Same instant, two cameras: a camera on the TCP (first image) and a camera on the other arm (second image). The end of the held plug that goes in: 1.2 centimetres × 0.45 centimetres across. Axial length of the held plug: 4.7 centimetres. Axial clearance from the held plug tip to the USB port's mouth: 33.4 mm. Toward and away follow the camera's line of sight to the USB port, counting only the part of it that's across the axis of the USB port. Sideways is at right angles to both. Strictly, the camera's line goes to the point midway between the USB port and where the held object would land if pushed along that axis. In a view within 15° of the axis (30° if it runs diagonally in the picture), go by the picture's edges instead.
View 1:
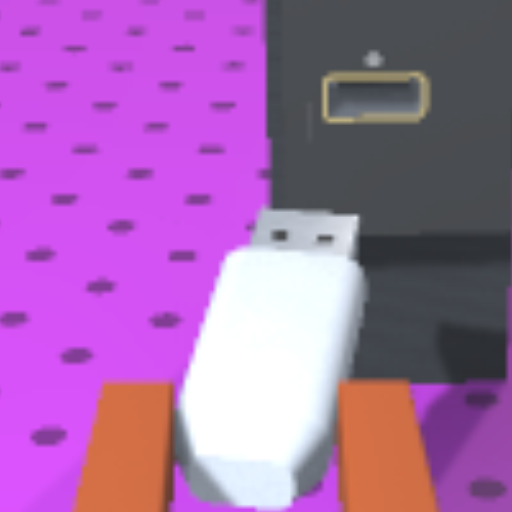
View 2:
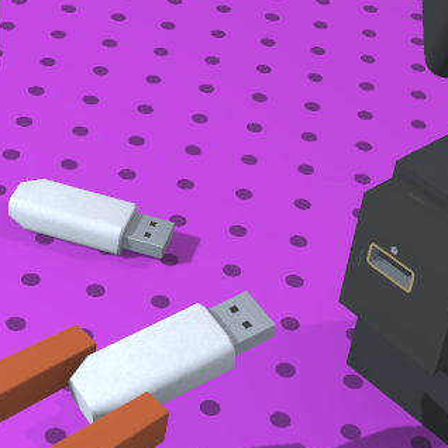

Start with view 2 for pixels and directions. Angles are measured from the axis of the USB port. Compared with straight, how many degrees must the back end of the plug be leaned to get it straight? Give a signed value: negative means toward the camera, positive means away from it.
-14°
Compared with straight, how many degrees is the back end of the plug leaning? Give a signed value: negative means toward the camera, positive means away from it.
+14°
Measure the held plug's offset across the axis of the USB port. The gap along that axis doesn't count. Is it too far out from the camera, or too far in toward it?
Too far out from the camera, 8.6 mm.
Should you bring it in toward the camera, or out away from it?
In toward the camera
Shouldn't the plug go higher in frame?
No
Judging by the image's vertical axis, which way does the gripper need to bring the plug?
Down
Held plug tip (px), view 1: (310, 226)
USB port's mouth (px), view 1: (373, 97)
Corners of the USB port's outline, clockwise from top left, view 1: (326, 80), (421, 77), (421, 114), (326, 117)
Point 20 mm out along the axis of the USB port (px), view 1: (382, 152)
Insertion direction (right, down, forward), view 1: [0.00, -0.49, 0.87]
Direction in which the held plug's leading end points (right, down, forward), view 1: [0.17, -0.63, 0.76]
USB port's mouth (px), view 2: (390, 267)
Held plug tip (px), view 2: (261, 313)
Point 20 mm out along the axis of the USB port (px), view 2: (333, 300)
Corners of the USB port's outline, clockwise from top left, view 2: (372, 244), (412, 273), (408, 290), (368, 261)
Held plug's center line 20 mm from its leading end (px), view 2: (186, 349)
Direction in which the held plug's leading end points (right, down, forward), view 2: [0.84, -0.36, 0.40]
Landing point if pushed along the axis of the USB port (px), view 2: (358, 258)
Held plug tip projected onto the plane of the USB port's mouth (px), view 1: (303, 127)
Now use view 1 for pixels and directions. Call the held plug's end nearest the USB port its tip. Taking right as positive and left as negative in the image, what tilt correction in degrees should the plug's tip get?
-11°
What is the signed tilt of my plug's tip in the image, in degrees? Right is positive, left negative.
11°
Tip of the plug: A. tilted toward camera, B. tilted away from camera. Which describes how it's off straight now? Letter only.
A
